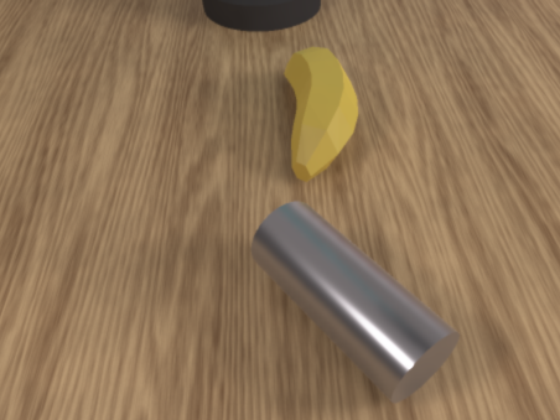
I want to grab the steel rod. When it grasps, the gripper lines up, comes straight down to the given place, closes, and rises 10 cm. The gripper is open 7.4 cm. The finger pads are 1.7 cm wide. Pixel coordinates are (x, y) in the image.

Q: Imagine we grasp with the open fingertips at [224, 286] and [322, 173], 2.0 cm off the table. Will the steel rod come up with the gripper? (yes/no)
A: no
